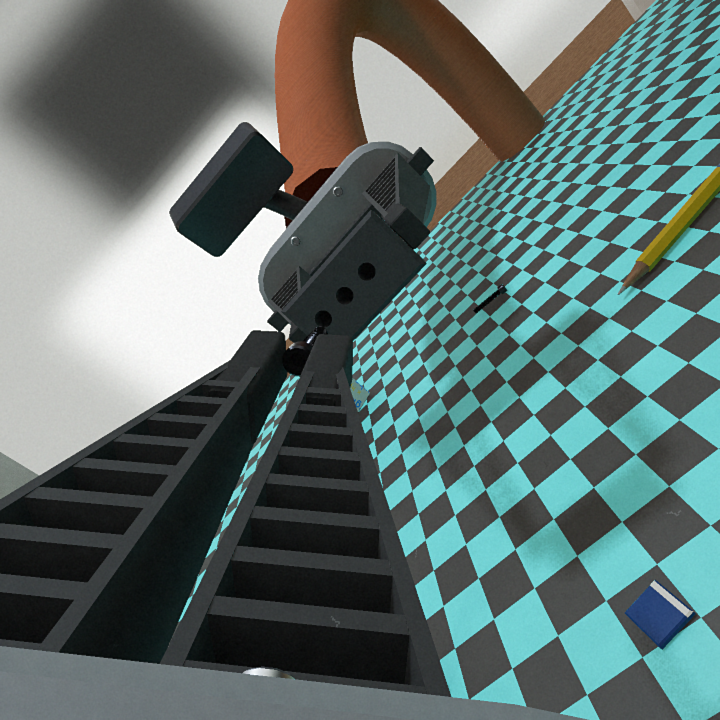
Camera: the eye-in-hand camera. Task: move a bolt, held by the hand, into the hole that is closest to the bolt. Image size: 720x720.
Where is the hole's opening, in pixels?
(323, 318)
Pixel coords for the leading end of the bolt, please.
(320, 334)
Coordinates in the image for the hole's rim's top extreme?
(323, 310)
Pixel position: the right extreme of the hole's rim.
(332, 319)
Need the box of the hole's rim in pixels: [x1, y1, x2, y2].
[314, 310, 331, 327]
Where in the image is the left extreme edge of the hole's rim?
(314, 318)
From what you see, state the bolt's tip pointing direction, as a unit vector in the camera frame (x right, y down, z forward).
[0.09, -0.26, 0.96]
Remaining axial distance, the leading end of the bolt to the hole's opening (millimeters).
Can't tell exactly when looking along the axis: probably 21 to 40 mm. A look from the side would settle it.
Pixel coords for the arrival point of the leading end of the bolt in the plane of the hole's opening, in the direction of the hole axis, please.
(333, 319)
